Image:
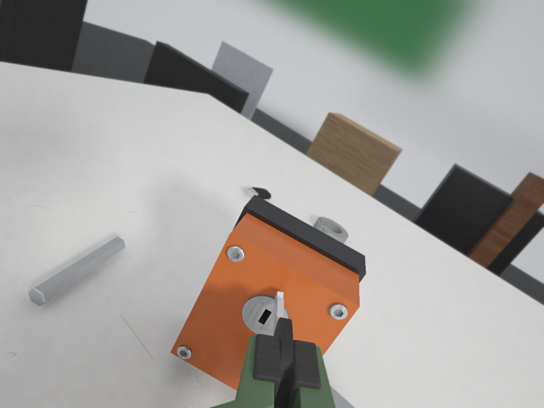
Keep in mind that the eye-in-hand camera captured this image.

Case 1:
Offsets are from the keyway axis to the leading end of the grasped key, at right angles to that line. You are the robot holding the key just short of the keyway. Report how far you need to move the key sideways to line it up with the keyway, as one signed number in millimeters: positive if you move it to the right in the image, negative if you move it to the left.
-1.9 mm
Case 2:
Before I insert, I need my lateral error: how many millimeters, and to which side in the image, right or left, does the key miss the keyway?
1.9 mm, right
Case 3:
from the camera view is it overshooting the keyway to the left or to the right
to the right
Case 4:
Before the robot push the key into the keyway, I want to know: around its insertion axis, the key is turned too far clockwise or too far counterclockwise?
Too far counterclockwise
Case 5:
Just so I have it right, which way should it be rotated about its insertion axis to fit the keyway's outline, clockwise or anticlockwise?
Clockwise
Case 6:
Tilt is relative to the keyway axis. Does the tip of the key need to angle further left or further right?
Further right
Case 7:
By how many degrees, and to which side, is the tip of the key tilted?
12° to the left
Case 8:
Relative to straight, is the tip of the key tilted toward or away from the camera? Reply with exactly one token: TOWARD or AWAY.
TOWARD
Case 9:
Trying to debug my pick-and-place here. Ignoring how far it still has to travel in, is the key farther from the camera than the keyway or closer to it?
Closer
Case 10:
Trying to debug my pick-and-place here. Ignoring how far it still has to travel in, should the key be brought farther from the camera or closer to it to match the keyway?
Farther
